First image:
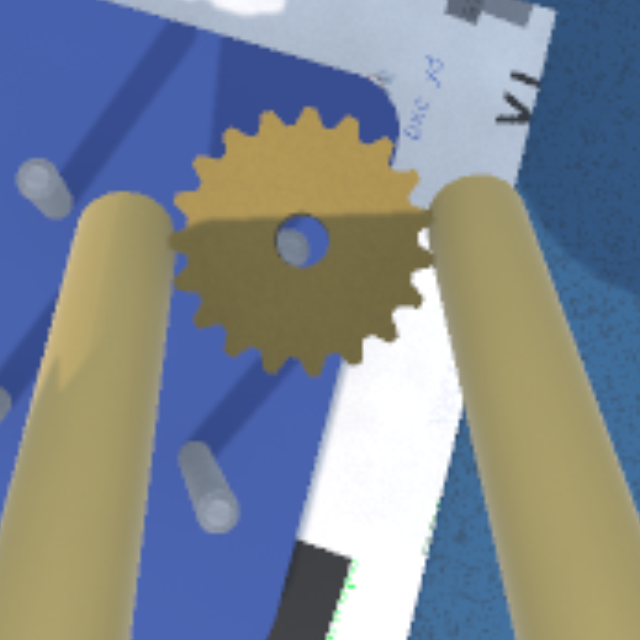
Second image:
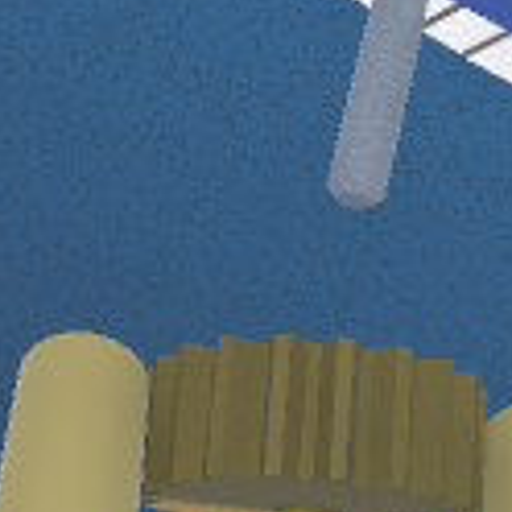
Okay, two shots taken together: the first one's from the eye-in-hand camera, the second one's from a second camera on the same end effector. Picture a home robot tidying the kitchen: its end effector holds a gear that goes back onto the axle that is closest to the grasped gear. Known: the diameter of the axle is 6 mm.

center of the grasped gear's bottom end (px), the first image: [303, 241]
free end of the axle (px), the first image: [290, 249]
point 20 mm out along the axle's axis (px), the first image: [310, 245]
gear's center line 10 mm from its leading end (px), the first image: [301, 240]
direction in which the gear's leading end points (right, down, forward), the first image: [0.03, 0.17, 0.99]
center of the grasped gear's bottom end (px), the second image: [316, 386]
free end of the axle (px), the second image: [353, 200]
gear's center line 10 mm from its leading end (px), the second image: [309, 488]
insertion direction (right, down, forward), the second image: [0.22, -0.87, 0.43]
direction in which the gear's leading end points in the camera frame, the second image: [0.07, -0.91, 0.42]
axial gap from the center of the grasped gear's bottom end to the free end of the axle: 20 mm
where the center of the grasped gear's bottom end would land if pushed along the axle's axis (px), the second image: [360, 205]
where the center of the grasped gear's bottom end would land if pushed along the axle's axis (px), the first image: [284, 246]
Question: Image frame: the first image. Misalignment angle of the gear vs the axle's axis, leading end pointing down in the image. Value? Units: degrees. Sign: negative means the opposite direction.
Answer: -0.6
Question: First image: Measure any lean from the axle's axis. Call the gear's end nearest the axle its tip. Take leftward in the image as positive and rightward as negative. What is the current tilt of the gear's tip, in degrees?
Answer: -9.1°
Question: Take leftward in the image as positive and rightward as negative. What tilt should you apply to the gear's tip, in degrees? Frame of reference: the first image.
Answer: 9.1°
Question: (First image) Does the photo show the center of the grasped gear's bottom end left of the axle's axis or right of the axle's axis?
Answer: left
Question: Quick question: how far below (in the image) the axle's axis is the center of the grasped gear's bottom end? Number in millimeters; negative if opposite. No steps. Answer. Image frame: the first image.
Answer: -1
